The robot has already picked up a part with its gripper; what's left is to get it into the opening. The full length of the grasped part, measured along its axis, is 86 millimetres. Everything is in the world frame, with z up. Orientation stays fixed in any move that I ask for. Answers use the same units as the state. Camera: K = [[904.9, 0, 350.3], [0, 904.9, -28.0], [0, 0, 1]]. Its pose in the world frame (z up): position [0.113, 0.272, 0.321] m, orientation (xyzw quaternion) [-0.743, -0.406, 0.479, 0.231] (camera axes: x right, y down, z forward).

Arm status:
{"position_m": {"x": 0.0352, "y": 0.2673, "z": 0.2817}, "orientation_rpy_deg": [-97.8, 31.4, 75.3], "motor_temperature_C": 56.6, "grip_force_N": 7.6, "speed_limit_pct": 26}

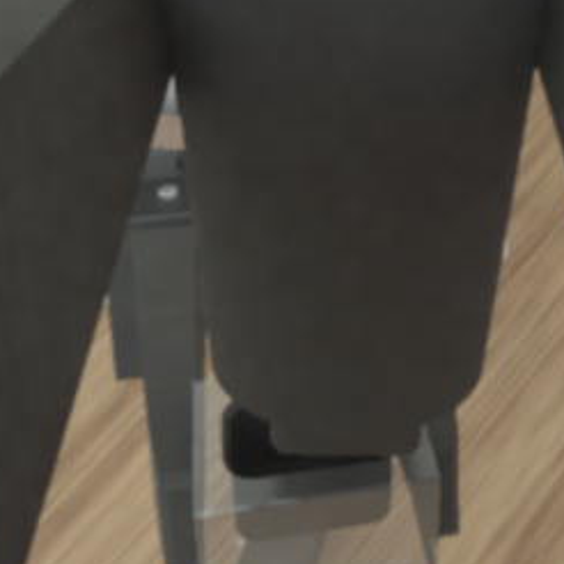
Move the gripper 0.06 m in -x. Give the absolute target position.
{"x": -0.0248, "y": 0.2673, "z": 0.2817}
